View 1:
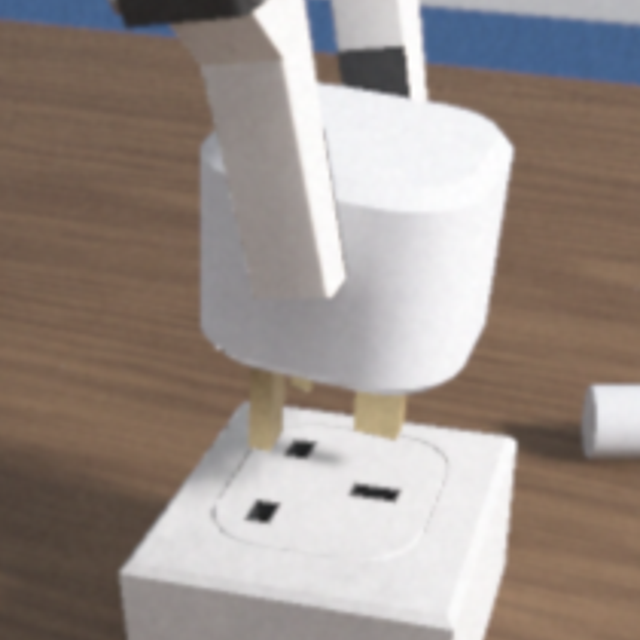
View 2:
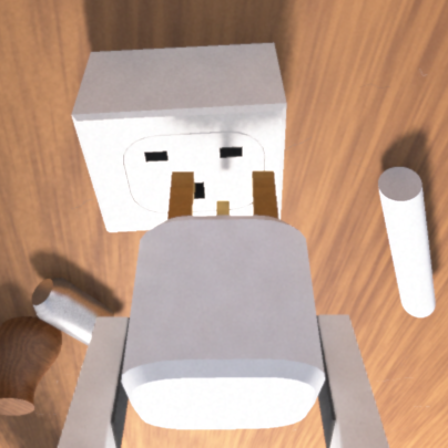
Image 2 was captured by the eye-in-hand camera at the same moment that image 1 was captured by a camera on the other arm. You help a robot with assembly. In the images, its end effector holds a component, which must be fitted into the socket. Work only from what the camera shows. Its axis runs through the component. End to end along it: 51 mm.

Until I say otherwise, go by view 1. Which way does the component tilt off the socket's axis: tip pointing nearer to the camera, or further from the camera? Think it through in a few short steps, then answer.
If it were straight, the component would be seen about 61° from end-on
It's seen about 58° from end-on
Its tail end leans 61 - 58 = 3° nearer to the camera, so its tip points further from the camera
Final answer: further
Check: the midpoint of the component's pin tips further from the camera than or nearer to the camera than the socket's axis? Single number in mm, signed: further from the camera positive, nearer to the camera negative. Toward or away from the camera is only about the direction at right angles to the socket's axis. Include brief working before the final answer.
View 1: tip at (337, 422), socket at (333, 486)
View 2: tip at (223, 192), socket at (196, 175)
Let g be the gap along the axis, d the offset away from view 1's camera, and s the offset to the right in view 1
s ≈ 0.6 mm
In view 1 it looks 11.3 mm out along the axis: 0.85 g + 0.53 d = 11.3
In view 2 it looks 7.9 mm across the axis (right is positive): 0.94 d + 0.35 s = 7.9
Solving: g = 8.2 mm, d = 8.2 mm
Final answer: 8.2
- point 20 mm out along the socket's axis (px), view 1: (333, 383)
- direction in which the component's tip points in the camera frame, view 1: [-0.07, 0.77, 0.63]
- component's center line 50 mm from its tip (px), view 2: (223, 398)
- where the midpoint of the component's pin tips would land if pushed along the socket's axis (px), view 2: (222, 170)
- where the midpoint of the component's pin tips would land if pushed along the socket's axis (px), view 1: (337, 462)
